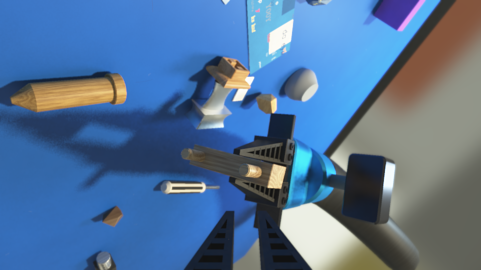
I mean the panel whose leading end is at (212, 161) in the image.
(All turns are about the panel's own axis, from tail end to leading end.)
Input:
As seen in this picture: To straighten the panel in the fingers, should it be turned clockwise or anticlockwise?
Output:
Anticlockwise
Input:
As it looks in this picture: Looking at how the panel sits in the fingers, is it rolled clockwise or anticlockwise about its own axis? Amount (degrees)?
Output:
Clockwise, 5.4°
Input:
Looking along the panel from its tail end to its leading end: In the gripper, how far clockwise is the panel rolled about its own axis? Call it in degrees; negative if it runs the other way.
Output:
-5.4
